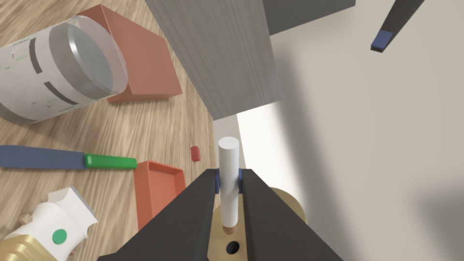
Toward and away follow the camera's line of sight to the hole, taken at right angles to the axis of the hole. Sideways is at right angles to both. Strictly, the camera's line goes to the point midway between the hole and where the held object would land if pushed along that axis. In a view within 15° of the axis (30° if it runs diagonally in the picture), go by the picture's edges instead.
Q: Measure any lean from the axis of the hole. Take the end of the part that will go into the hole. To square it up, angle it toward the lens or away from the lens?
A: Toward the lens

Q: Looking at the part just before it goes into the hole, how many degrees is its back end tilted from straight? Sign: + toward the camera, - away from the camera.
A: +9°

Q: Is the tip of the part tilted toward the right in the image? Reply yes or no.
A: no

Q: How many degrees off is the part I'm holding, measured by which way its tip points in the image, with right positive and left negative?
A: -17°

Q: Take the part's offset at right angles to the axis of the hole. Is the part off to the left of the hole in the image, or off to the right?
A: It's off to the right.

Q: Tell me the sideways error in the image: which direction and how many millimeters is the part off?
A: Right, 3 mm

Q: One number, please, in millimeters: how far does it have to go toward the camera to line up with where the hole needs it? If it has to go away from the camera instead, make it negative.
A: +6 mm

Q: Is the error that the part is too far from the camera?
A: Yes

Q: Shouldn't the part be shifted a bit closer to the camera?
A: Yes
